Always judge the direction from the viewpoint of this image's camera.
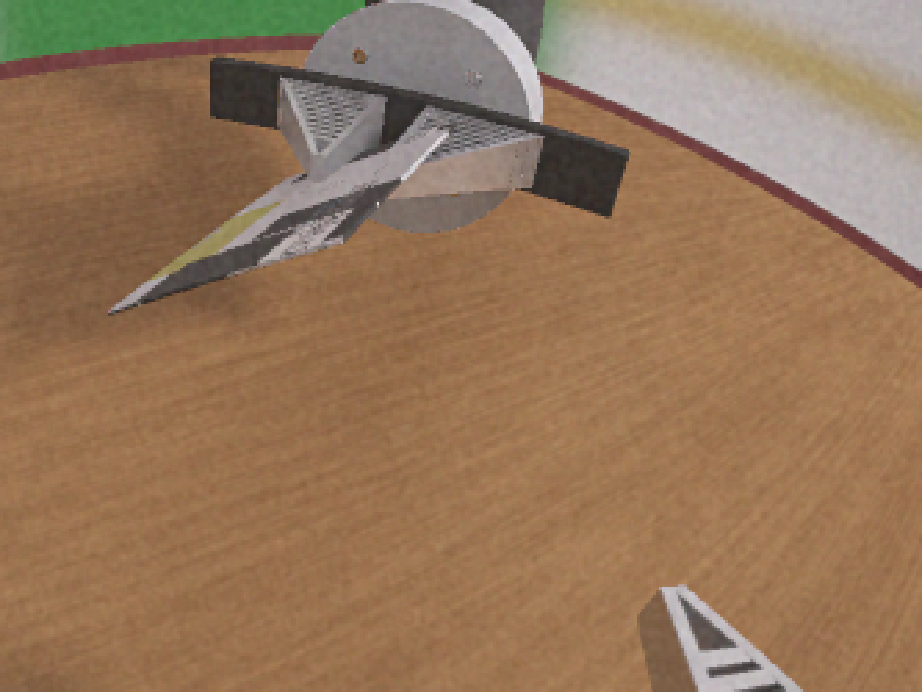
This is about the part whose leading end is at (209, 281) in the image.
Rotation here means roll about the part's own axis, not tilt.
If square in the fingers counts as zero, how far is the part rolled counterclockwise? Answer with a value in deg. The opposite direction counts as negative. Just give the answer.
31
